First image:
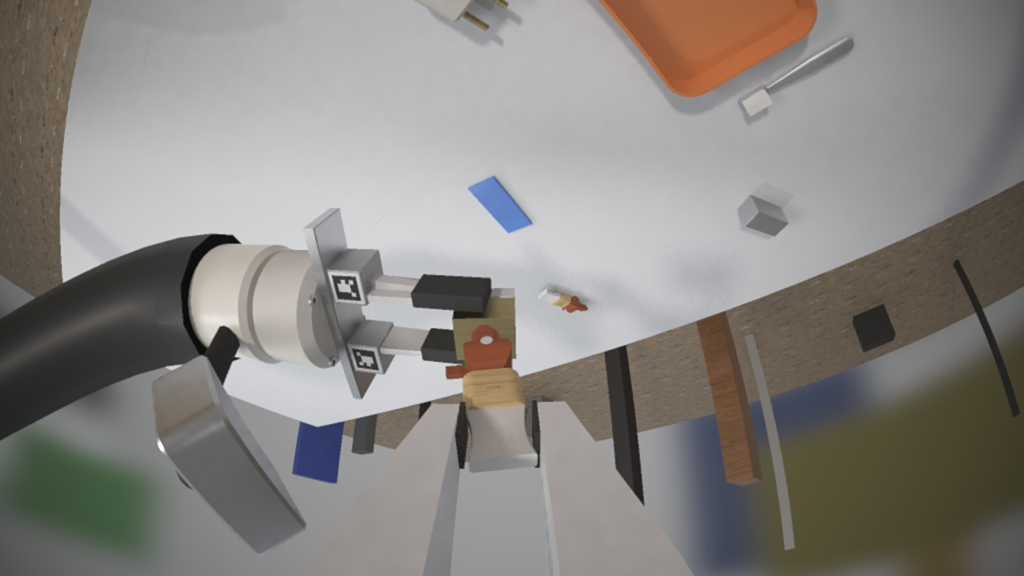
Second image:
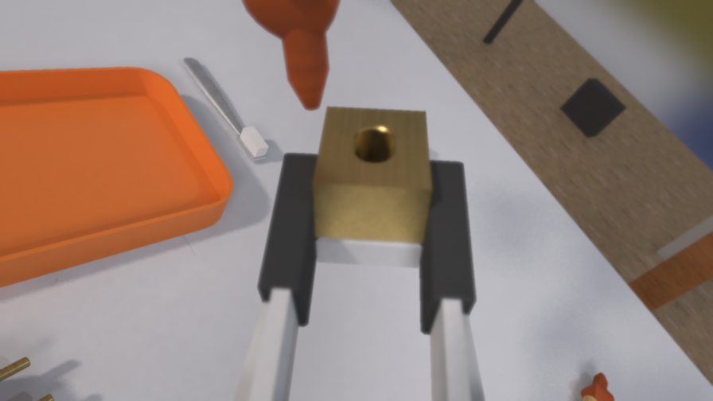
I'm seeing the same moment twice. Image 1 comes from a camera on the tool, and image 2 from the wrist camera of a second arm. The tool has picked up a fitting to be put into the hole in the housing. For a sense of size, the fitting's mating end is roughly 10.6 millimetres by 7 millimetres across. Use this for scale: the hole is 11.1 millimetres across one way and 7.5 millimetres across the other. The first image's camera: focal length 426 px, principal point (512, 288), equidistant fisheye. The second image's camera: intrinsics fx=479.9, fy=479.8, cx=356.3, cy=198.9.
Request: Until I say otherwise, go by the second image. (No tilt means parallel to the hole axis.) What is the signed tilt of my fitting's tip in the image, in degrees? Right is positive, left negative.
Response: 4°
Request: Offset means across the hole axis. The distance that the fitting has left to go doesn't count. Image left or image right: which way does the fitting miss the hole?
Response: Image left
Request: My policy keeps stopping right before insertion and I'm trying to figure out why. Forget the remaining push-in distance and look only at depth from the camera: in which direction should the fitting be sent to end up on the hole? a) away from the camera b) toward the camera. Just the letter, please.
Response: b
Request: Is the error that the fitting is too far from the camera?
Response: Yes
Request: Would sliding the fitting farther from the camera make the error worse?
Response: Yes
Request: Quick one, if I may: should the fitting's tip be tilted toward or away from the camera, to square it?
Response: Away
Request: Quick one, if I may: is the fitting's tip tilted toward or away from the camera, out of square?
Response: Toward
